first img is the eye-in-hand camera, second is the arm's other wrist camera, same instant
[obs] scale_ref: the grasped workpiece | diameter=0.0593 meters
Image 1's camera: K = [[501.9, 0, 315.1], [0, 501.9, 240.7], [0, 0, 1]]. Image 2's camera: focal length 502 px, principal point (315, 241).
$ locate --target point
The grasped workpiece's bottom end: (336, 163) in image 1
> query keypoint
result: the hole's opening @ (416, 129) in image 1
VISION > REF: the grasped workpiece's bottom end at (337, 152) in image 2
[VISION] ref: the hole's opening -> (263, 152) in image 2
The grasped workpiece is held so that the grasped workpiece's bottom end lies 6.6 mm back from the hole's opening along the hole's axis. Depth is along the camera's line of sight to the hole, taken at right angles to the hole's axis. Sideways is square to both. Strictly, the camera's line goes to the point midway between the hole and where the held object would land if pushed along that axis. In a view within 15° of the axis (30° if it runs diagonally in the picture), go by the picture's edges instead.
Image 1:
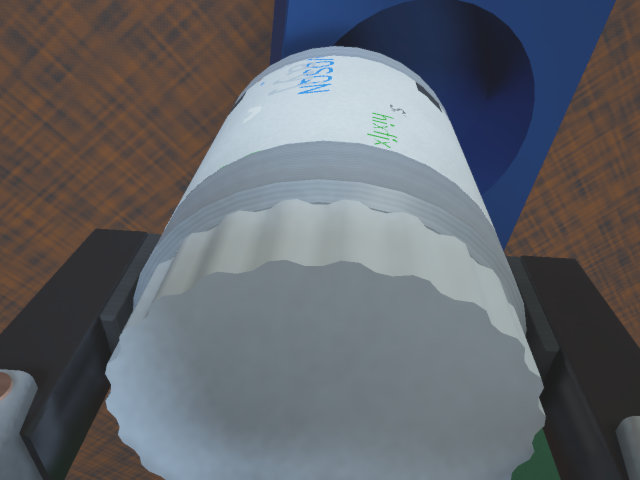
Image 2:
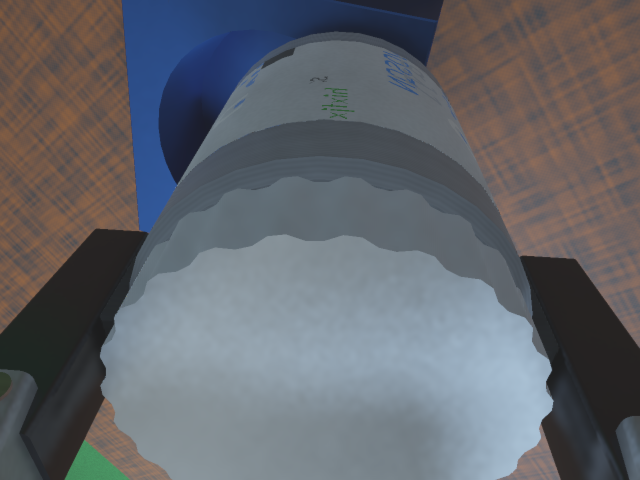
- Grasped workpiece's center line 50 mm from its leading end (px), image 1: (328, 288)
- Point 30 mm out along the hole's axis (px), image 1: (455, 186)
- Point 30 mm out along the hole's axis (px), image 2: (220, 201)
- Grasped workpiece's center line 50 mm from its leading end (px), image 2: (329, 275)
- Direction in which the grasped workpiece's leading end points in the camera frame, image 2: [0.06, -0.57, 0.82]
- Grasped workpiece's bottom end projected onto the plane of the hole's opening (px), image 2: (342, 142)
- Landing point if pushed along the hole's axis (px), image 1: (332, 151)

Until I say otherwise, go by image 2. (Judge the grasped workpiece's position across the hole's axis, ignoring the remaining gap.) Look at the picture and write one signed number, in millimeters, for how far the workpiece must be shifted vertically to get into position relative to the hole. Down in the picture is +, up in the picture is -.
+5 mm

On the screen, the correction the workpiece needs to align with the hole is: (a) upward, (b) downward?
(b) downward

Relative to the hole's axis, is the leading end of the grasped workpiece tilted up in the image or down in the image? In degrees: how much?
Up, 2.0°

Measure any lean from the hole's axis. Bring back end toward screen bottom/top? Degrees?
Toward screen top, 2.0°

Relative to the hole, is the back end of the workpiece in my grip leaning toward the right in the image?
Yes

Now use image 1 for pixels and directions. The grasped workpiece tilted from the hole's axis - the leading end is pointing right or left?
Right

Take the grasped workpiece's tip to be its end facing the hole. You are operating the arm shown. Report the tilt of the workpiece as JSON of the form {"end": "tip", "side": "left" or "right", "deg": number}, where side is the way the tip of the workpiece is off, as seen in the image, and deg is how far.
{"end": "tip", "side": "right", "deg": 8.7}
